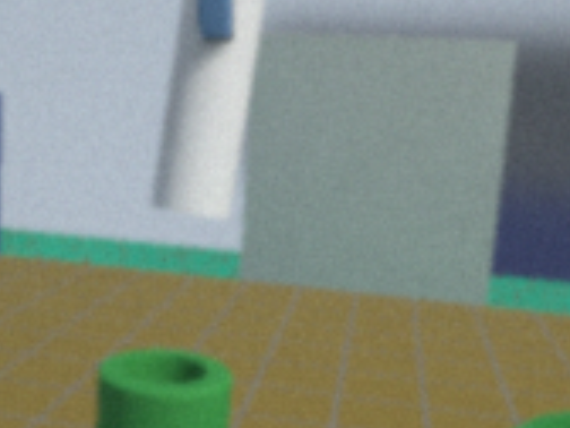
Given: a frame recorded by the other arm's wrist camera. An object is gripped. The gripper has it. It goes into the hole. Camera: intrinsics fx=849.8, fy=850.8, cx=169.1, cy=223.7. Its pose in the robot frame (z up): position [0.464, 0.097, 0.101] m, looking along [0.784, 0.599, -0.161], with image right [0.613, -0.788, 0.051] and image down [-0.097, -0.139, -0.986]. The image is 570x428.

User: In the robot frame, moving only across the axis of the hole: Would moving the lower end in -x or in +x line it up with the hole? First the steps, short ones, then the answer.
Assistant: Move right ≈ -2.3 mm, along [0.60, -0.80, 0.00]
Move away from the camera ≈ -1.1 mm, along [0.80, 0.60, 0.00]
x: -2.3 × 0.6 + -1.1 × 0.8 = -2.3 mm
Answer: -x
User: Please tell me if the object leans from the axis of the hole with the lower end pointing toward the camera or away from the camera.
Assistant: Toward
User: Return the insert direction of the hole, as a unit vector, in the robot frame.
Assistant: [0.00, 0.00, -1.00]
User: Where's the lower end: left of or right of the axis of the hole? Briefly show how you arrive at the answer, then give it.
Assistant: Lower end at (189, 211), hole at (165, 368)
Gap along the axis ≈ 23.7 mm
Pushed straight in, it lands at (180, 367)
Its miss has a component of 15.2 px right
Scale that way ≈ 6.66 px/mm
Offset = 15.2 / 6.66 = 2.3 mm
Answer: Right
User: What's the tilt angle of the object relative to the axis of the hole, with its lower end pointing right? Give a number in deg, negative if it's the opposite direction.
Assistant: -6
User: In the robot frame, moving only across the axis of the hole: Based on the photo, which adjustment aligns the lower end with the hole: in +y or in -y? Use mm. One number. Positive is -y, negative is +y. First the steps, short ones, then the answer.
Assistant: Move right ≈ -2.3 mm, along [0.60, -0.80, 0.00]
Move away from the camera ≈ -1.1 mm, along [0.80, 0.60, 0.00]
y: -2.3 × -0.8 + -1.1 × 0.6 = 1.2 mm
Answer: -1.2
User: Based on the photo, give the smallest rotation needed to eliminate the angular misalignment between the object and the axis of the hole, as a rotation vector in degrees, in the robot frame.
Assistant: [-2, -8, 0]
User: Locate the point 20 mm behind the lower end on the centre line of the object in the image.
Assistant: (211, 75)
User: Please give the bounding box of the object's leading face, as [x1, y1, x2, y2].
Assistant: [150, 205, 228, 218]
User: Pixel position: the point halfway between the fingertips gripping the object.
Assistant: (226, 50)
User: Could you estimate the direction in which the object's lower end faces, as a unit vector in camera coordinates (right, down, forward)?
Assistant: [-0.16, 0.98, 0.07]
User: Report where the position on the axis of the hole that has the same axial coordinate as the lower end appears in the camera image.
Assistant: (173, 212)
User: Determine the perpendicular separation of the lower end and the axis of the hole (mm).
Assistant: 2.5 mm
